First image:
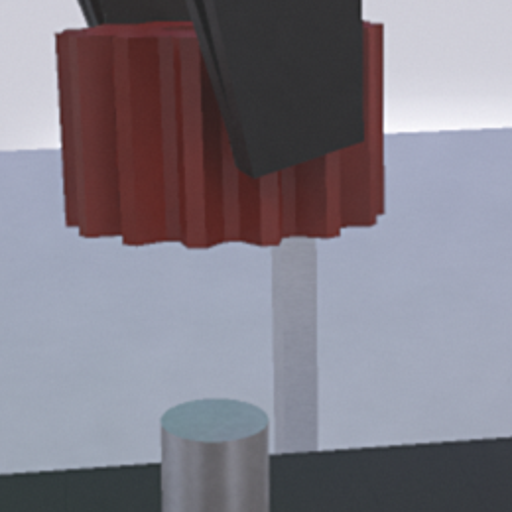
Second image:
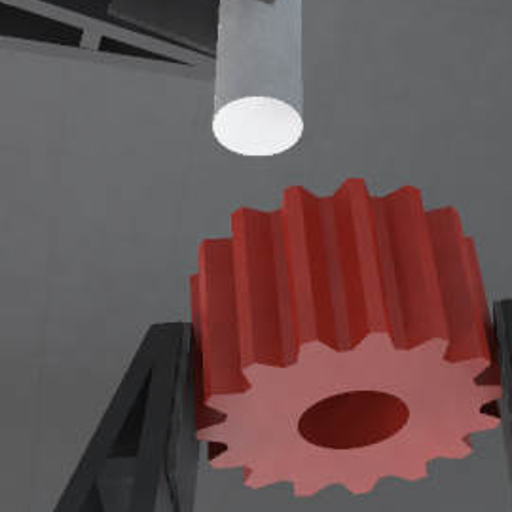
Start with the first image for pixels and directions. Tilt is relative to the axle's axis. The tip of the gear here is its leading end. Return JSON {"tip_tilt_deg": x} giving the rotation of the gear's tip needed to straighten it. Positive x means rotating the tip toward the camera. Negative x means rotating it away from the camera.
{"tip_tilt_deg": -5}

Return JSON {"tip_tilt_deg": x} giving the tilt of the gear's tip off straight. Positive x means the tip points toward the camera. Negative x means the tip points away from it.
{"tip_tilt_deg": 5}

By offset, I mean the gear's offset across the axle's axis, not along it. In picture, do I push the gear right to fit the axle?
No

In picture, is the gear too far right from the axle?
Yes

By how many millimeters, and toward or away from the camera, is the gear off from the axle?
8.4 mm away from the camera.

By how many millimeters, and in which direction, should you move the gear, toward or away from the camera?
8.4 mm toward the camera

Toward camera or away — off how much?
8.4 mm away from the camera.
